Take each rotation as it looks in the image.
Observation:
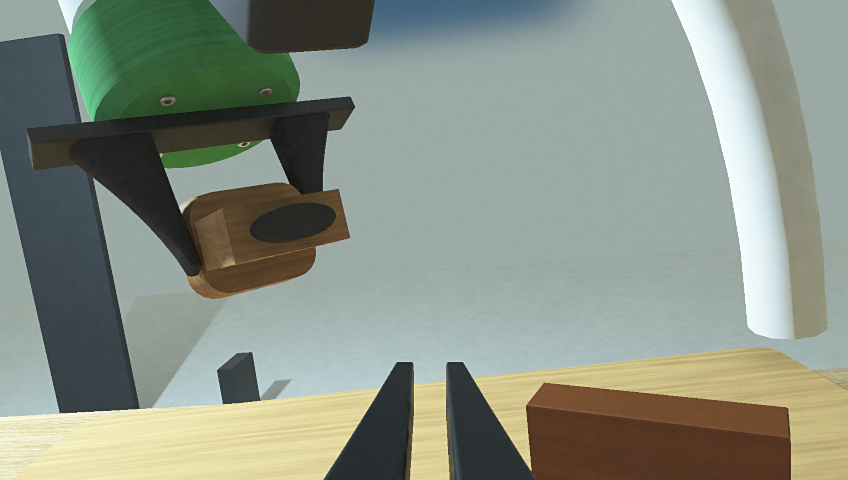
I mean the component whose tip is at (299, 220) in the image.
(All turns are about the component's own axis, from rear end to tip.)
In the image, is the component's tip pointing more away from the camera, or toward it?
toward
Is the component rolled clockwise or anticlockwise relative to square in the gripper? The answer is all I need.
clockwise
